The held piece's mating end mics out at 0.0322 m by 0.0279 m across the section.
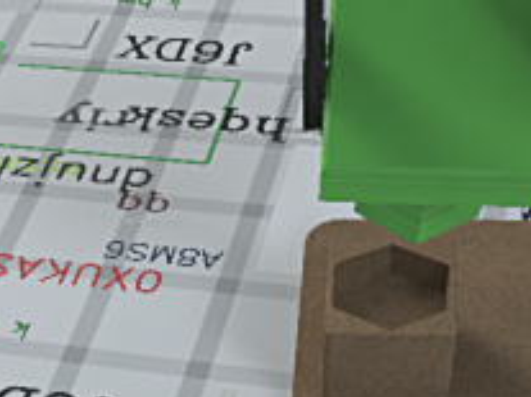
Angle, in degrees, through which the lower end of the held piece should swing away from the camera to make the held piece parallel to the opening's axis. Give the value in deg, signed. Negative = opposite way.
-20
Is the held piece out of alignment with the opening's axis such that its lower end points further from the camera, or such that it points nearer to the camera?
Further
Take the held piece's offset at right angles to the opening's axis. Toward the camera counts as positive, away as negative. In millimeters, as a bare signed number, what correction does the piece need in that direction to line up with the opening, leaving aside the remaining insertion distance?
-4.9
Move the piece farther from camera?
Yes
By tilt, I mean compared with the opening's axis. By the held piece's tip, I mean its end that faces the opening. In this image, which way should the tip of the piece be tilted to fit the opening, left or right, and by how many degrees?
Right, 3 degrees
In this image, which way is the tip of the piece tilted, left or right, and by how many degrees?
Left, 3 degrees
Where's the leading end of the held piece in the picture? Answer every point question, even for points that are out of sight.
(417, 186)
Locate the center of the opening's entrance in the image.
(391, 286)
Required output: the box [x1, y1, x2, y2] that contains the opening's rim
[332, 246, 450, 328]
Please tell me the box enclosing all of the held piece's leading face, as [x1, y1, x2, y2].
[359, 133, 474, 239]
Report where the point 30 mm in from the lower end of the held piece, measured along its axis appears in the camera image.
(434, 100)
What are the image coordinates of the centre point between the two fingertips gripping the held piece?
(433, 111)
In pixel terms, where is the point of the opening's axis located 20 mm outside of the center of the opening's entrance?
(397, 219)
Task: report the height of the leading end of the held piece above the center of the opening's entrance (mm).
33.1 mm
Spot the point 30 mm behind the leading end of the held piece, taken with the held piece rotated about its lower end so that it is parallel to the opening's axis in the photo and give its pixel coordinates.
(429, 63)
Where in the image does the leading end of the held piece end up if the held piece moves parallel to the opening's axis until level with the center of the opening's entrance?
(405, 299)
